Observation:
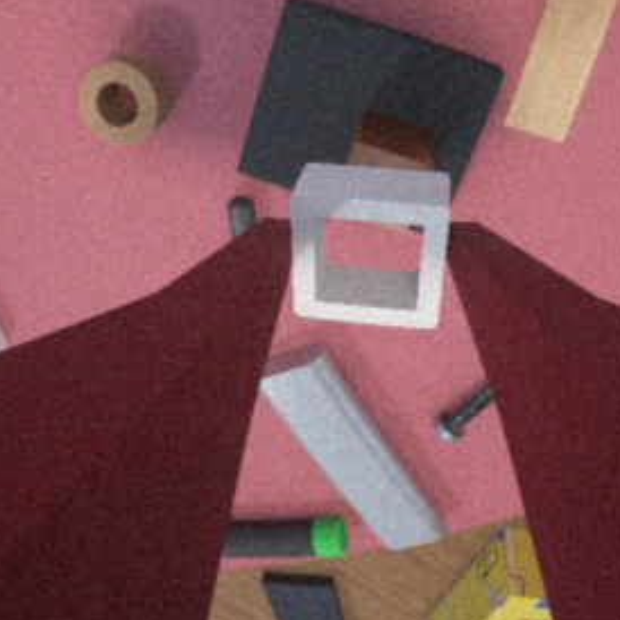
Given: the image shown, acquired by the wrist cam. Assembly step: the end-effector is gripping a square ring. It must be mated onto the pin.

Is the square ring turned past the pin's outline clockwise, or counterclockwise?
counterclockwise
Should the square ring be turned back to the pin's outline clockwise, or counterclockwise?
clockwise
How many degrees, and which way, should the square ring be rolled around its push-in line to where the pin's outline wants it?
16.6° clockwise.
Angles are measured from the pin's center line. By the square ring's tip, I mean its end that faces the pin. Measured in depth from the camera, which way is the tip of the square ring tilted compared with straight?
Toward the camera
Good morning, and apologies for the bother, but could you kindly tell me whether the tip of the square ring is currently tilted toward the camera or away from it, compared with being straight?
Toward
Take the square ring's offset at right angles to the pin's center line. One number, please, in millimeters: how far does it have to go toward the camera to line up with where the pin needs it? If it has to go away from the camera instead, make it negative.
+4 mm
